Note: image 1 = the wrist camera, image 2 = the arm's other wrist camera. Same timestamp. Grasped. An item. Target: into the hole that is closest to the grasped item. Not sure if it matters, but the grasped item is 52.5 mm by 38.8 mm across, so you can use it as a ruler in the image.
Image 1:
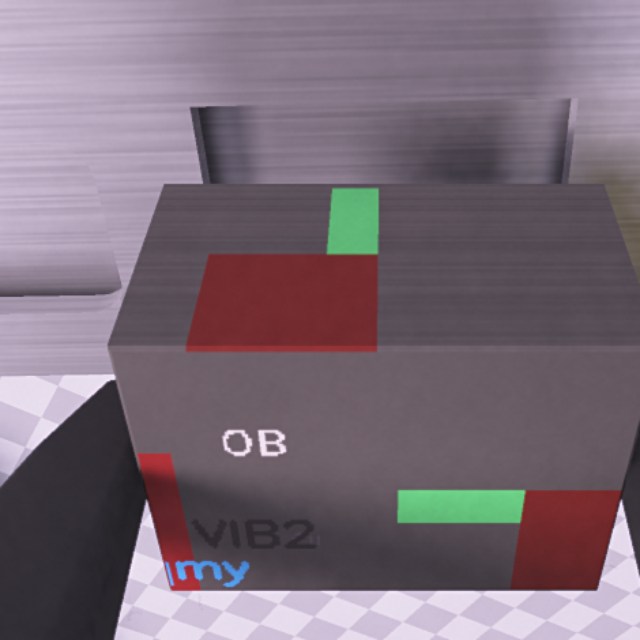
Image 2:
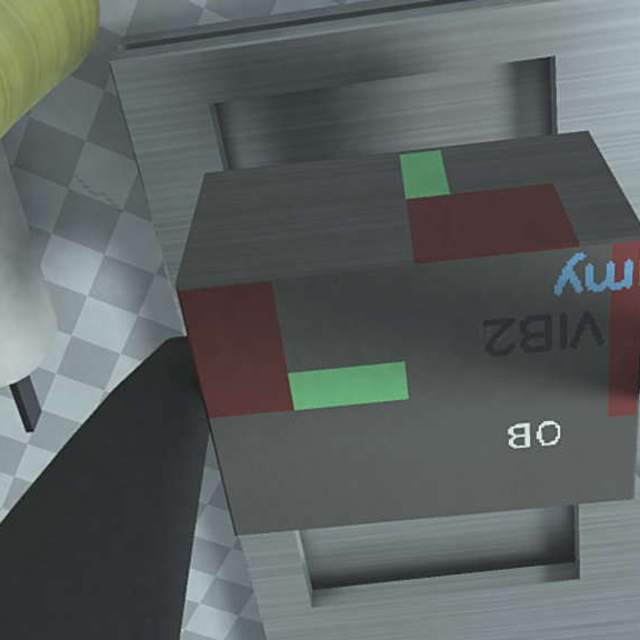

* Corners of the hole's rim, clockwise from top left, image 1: (189, 106), (578, 98), (550, 328), (228, 334)
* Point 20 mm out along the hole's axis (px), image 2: (401, 256)
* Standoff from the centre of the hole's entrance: 23 mm
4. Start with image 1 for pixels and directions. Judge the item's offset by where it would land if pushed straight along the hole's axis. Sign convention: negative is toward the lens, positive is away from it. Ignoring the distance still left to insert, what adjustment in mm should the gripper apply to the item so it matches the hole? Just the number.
1
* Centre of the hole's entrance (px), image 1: (386, 227)
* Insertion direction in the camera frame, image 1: [0.00, -0.66, 0.75]
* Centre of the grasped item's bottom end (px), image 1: (384, 311)
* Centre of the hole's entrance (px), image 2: (394, 197)
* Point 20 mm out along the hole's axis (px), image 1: (386, 305)
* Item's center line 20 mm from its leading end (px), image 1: (384, 414)
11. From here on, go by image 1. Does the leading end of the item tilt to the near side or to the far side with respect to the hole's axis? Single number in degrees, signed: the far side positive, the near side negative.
-1
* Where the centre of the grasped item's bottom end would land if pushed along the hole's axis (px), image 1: (384, 220)
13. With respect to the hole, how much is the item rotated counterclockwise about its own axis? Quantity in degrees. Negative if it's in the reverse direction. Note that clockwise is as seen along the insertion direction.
-1
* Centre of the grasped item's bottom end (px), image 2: (406, 273)
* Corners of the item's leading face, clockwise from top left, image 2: (205, 171), (587, 129), (584, 363), (251, 396)
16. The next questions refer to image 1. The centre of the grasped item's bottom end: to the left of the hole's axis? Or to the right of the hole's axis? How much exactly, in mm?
0 mm
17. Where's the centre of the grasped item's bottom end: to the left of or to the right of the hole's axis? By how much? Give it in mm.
0 mm
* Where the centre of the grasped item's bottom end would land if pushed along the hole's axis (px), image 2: (397, 203)
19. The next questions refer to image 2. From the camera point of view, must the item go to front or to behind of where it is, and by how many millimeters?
To front, 1 mm
